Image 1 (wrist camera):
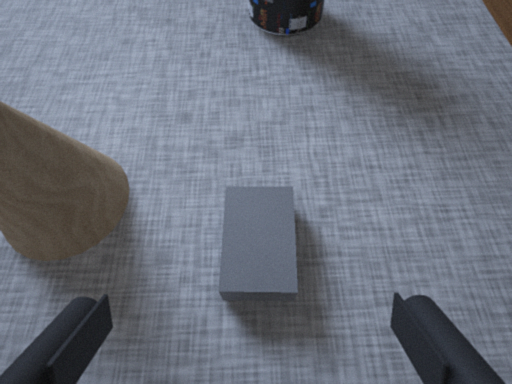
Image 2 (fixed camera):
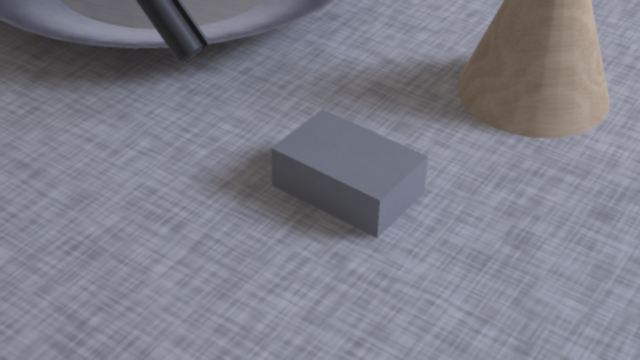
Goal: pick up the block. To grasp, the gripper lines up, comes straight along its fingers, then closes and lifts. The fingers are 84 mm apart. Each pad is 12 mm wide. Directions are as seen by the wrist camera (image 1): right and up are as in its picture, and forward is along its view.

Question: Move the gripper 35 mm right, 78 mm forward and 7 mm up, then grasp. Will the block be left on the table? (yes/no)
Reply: yes
